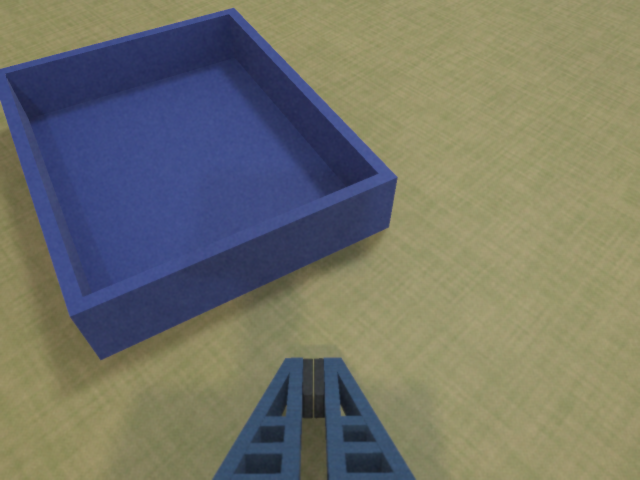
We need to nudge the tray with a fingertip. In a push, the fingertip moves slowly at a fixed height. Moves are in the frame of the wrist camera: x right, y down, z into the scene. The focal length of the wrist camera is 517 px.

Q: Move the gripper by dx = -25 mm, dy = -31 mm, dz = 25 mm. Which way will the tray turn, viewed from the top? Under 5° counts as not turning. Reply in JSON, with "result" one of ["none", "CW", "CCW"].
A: {"result": "none"}
